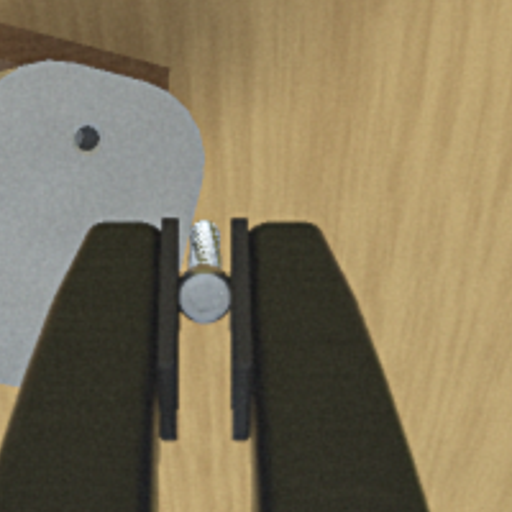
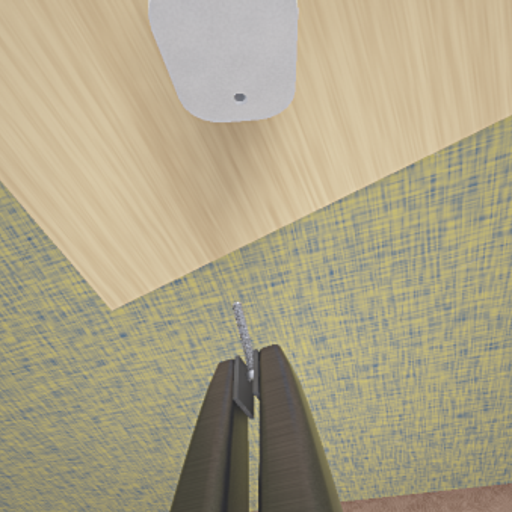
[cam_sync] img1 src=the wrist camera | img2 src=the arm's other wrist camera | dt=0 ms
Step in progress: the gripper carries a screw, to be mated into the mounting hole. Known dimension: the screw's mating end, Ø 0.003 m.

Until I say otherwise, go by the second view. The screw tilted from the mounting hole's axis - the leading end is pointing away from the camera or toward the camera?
Away

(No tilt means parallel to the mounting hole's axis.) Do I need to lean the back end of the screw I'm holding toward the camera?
No.

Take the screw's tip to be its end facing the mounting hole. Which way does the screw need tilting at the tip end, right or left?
Right

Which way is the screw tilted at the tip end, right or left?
Left

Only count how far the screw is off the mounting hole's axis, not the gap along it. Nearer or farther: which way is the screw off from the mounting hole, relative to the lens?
Nearer

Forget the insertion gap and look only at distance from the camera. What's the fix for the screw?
Move it away from the camera.

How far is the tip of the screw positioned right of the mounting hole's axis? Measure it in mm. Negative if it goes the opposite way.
-2.1

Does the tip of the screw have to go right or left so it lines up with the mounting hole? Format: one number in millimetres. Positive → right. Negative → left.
2.1
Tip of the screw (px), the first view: (204, 233)
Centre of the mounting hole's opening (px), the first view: (88, 138)
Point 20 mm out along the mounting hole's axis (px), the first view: (115, 141)
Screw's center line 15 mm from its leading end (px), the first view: (204, 272)
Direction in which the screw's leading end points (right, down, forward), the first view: [0.00, -0.24, 0.97]
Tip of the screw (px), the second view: (236, 304)
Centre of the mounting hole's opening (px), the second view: (239, 99)
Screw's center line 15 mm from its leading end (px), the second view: (248, 352)
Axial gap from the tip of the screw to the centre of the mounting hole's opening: 66.0 mm
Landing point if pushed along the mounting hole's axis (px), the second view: (232, 80)
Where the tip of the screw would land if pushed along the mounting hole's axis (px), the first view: (83, 191)

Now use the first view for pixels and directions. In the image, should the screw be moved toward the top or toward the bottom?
Top
